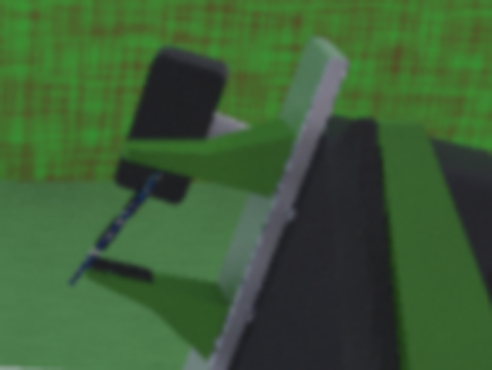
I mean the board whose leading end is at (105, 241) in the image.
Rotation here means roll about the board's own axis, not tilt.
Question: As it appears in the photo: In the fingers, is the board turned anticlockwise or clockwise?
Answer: Clockwise
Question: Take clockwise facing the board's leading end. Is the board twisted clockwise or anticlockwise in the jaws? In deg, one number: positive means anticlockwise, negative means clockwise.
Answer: -19
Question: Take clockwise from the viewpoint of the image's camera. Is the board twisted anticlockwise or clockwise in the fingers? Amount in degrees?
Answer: 19° clockwise
